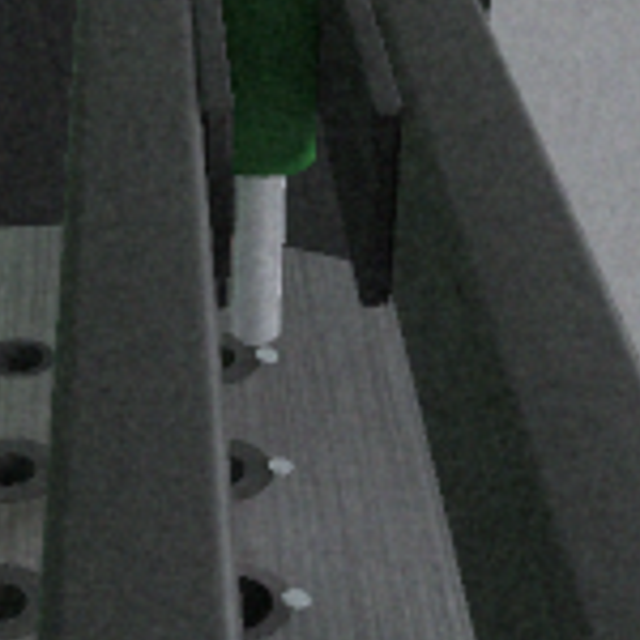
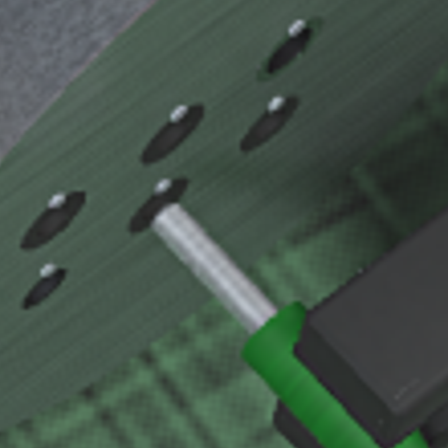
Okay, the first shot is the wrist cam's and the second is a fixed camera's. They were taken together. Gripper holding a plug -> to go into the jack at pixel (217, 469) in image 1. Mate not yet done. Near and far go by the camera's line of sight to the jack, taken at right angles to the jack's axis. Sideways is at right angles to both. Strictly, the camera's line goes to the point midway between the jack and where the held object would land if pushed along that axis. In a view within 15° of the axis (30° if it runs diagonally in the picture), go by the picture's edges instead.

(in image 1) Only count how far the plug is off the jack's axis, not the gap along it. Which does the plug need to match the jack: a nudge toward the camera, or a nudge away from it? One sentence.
It needs a nudge toward the camera.

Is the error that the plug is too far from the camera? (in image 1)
Yes

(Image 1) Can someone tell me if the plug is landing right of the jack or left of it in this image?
It's landing right of it.

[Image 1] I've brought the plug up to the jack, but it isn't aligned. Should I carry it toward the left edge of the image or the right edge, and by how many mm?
The left edge, 3 mm
